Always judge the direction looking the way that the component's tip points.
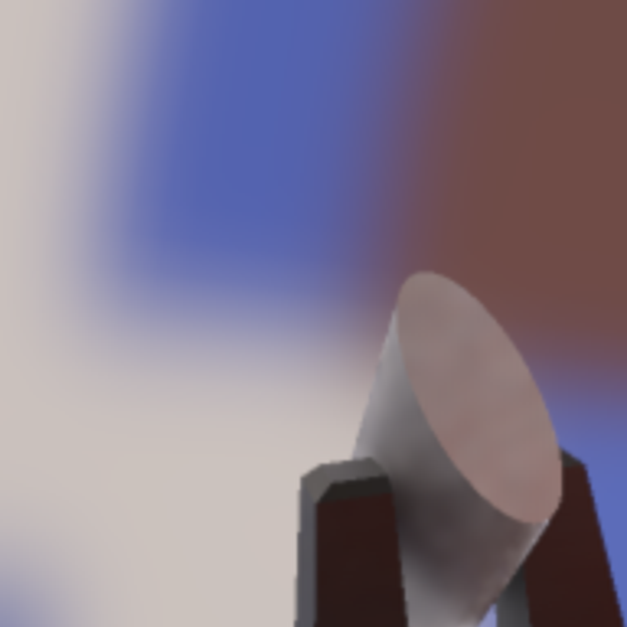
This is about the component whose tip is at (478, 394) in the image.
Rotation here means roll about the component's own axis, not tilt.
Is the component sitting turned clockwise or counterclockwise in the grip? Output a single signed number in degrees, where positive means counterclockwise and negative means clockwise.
-15
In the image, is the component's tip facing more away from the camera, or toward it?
Toward
